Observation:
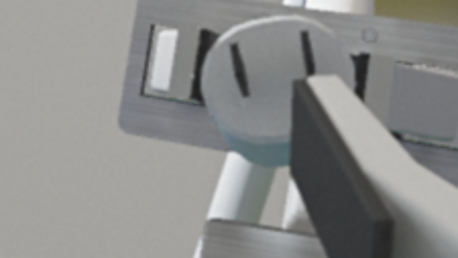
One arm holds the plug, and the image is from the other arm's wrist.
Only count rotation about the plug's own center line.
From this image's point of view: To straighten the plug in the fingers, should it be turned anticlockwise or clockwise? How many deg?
19° clockwise

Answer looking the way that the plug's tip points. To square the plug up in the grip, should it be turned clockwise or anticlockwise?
anticlockwise

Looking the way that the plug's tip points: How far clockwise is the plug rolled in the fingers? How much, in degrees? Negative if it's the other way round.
19

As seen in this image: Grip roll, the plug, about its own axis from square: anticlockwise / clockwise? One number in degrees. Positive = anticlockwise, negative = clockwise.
19
